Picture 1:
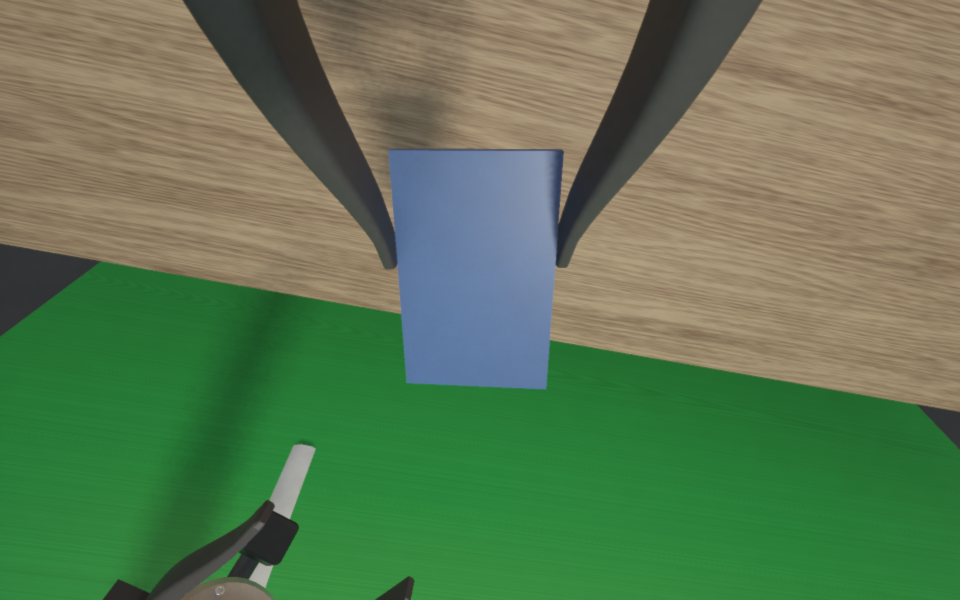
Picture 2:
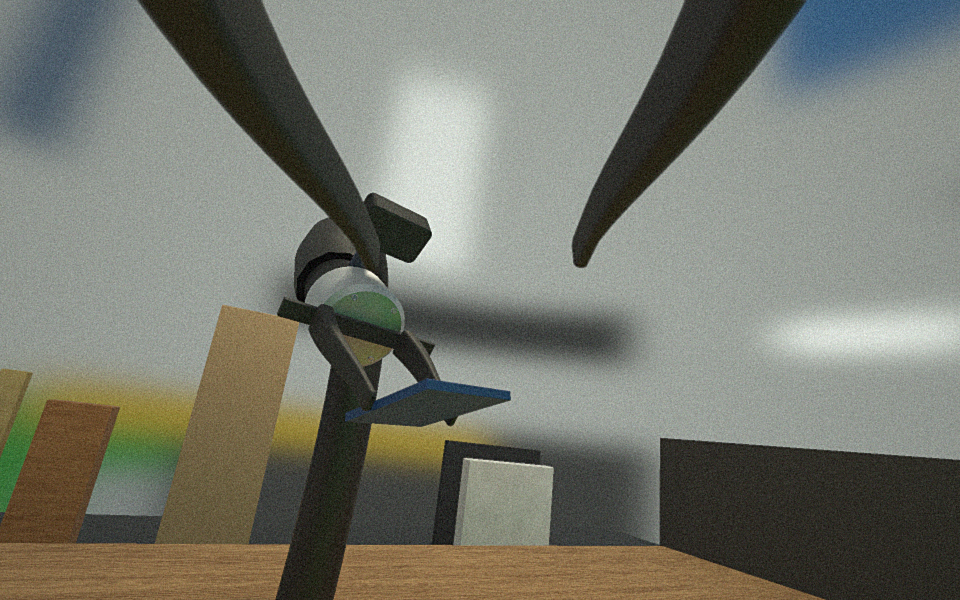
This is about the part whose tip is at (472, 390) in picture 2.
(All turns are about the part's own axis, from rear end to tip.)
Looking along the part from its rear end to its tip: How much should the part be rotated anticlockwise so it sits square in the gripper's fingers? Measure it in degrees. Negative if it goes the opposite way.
5
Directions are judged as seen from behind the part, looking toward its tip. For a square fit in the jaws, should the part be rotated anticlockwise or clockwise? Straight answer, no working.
Anticlockwise
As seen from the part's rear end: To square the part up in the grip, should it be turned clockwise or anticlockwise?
Anticlockwise
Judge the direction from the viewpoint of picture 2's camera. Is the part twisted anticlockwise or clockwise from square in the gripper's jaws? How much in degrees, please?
Anticlockwise, 5 deg
